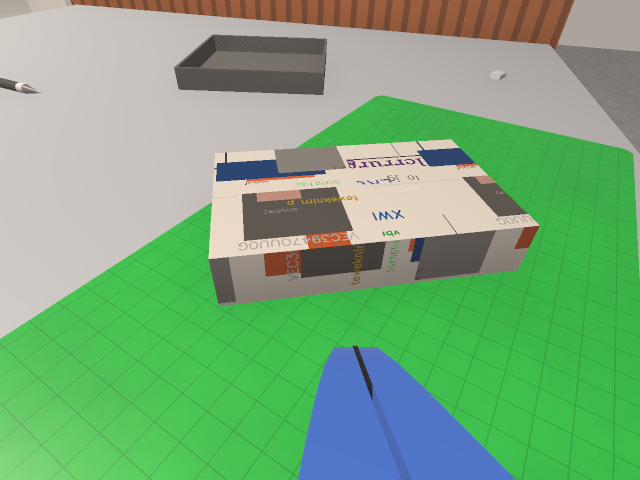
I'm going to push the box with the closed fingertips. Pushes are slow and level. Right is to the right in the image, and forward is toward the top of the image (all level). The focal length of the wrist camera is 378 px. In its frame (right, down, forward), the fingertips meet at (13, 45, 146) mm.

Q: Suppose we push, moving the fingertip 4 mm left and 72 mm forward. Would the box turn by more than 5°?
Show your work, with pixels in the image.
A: The push goes from (354, 358) to (336, 239).
In the image, it goes mostly up.
The center of mass is at (355, 207).
The push's line passes left of the center of mass.
Pushing up, left of the center of mass, turns it clockwise.
Answer: Yes

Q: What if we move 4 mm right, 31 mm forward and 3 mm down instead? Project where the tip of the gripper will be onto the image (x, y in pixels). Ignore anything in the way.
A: (358, 301)

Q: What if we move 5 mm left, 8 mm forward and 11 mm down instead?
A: (339, 356)

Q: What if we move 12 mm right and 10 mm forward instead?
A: (382, 337)

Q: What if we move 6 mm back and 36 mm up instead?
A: (365, 308)
